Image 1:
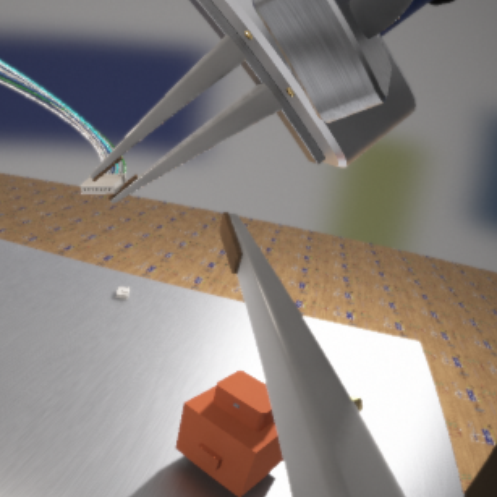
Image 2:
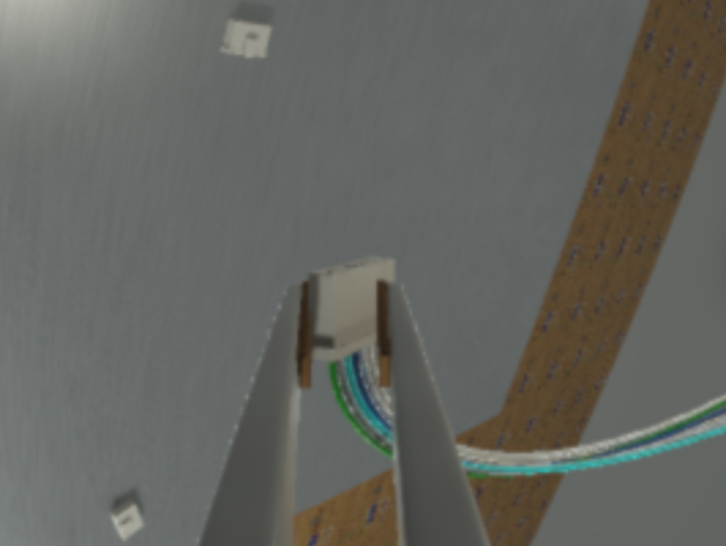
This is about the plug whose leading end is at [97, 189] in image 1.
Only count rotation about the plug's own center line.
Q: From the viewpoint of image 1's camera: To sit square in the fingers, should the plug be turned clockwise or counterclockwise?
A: counterclockwise
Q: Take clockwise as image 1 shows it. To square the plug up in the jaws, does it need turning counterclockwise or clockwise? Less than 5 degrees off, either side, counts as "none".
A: counterclockwise
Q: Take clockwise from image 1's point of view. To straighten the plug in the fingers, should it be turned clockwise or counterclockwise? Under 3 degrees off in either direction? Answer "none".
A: counterclockwise
